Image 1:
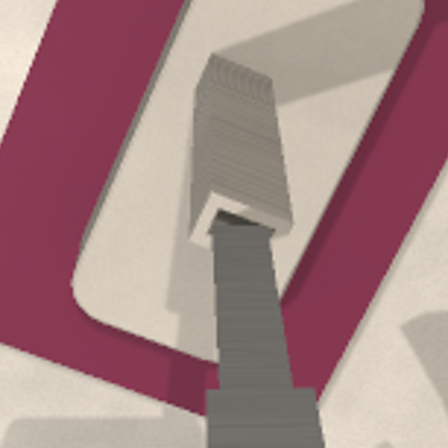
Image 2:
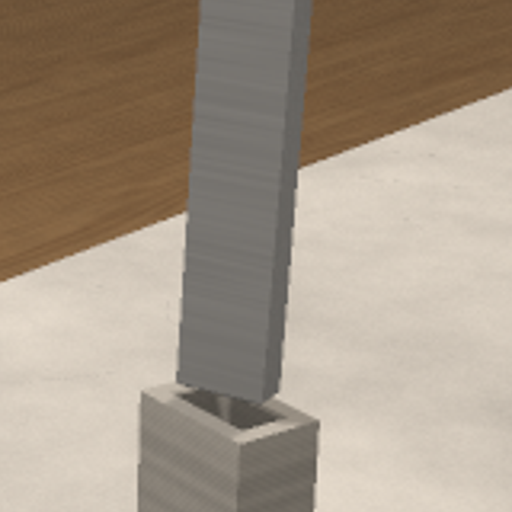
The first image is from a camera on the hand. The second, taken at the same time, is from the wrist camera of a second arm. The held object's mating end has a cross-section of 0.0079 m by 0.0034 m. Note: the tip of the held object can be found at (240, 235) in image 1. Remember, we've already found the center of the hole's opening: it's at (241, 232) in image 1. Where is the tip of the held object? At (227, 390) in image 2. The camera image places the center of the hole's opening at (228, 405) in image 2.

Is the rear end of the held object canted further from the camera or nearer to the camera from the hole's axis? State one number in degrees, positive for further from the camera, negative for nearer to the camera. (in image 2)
1.0
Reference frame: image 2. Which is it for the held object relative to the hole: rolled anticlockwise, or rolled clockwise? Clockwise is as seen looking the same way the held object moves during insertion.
Anticlockwise
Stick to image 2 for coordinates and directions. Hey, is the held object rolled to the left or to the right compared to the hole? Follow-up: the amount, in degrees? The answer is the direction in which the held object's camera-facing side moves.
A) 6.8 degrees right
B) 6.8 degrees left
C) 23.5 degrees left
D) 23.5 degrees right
D
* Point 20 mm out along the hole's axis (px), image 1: (245, 299)
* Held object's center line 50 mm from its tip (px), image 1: (259, 431)
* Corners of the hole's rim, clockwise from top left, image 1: (219, 209), (275, 231), (263, 255), (207, 234)
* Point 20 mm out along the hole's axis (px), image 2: (238, 175)
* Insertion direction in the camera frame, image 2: [0.01, 0.93, 0.36]
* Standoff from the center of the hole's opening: 1 mm
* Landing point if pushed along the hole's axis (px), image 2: (226, 404)
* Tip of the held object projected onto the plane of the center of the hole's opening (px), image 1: (239, 231)
